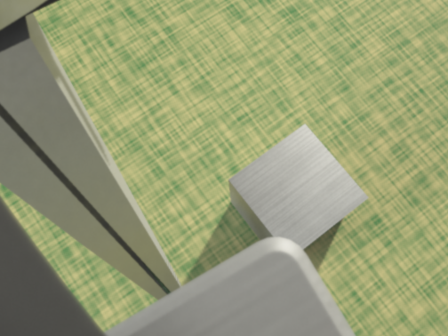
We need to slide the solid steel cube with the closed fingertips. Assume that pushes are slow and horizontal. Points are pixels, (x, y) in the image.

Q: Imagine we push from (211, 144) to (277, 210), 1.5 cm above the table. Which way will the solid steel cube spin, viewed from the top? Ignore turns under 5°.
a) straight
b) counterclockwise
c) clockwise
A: b
